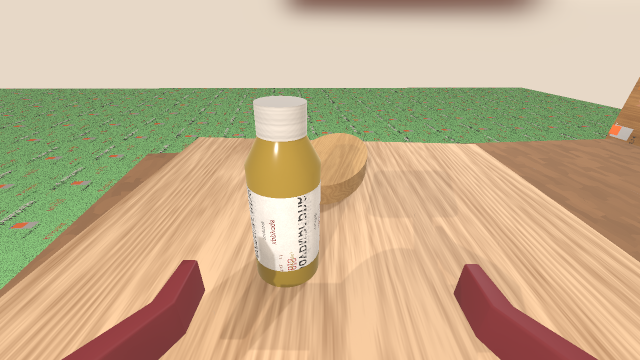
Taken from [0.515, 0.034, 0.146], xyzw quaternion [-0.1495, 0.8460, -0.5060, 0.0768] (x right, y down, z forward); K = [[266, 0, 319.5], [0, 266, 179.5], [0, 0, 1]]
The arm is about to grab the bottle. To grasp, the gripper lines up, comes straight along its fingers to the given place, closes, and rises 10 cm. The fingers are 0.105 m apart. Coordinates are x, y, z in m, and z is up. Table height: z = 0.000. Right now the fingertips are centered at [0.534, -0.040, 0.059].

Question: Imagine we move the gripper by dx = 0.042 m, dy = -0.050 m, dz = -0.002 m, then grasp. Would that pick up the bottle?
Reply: Yes.
